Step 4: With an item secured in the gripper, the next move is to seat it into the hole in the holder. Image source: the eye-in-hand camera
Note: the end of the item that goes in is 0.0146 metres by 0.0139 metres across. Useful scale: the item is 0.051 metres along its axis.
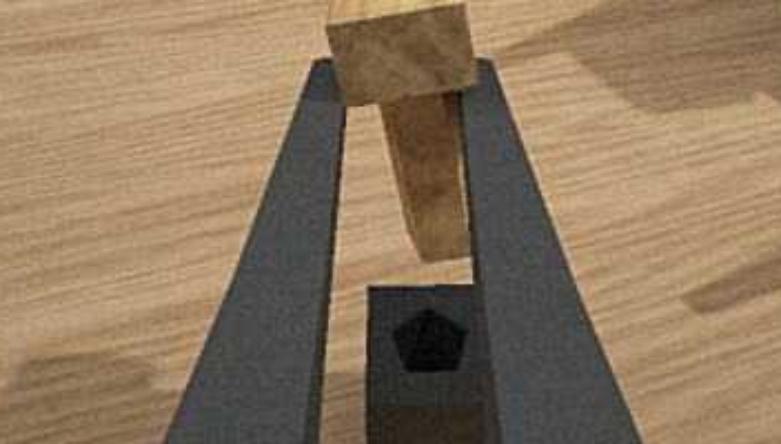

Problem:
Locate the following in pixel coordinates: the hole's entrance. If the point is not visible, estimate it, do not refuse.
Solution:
(429, 340)
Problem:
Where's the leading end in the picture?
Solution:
(447, 240)
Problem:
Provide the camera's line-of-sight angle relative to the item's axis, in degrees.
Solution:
52.3
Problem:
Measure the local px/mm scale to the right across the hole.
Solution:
4.9
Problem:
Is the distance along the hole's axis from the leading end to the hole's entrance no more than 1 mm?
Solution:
No
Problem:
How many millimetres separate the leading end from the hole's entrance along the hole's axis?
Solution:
32 mm
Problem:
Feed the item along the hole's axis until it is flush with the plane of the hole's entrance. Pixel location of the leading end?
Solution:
(443, 355)
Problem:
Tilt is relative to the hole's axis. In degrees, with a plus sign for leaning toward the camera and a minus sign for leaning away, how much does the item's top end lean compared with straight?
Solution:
-9.1°
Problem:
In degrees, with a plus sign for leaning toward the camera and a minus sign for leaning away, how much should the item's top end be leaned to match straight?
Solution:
+9.1°
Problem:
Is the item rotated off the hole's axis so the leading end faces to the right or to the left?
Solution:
Right
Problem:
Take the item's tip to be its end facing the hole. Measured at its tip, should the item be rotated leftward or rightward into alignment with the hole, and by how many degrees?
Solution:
Leftward, 11.5°
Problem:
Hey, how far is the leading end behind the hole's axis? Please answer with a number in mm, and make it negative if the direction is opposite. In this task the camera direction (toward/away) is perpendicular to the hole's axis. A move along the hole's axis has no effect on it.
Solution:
-3
